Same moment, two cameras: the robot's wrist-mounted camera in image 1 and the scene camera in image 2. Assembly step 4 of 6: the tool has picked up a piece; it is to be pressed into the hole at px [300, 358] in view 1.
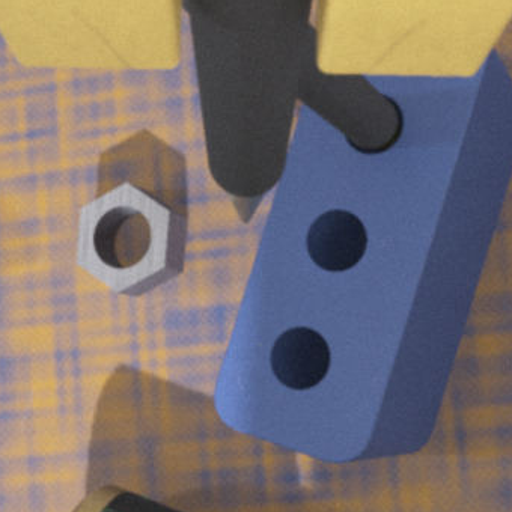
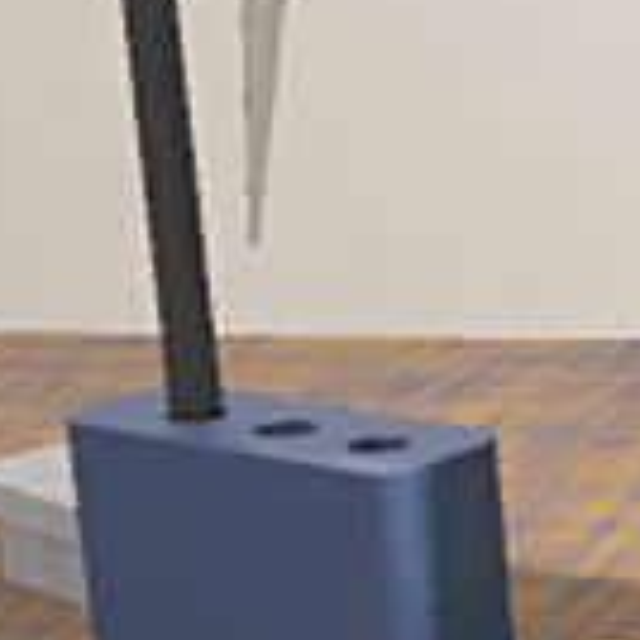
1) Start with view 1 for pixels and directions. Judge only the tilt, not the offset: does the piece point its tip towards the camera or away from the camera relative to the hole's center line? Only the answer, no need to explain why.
Away
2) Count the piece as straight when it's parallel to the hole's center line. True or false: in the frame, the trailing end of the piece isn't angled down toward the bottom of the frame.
True
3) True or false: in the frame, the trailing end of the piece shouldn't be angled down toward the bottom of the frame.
False
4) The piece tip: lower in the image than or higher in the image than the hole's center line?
Higher
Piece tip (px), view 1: (245, 218)
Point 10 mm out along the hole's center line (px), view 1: (281, 355)
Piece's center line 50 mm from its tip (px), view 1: (247, 140)
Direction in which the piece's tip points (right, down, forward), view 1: [-0.03, 0.13, 0.99]
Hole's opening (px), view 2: (378, 444)
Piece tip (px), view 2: (253, 246)
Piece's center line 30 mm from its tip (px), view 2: (261, 44)
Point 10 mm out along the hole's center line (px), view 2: (372, 380)
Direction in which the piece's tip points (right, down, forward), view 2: [-0.05, 1.00, 0.05]
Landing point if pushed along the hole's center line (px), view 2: (274, 437)
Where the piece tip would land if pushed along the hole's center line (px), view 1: (306, 244)
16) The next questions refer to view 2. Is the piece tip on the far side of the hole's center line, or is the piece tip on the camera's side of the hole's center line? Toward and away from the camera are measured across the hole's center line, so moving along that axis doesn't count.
Far side
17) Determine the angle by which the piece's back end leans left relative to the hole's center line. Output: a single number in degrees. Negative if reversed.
-8
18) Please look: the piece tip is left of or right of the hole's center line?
Left
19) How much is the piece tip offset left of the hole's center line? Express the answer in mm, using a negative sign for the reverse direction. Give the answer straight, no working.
15.5
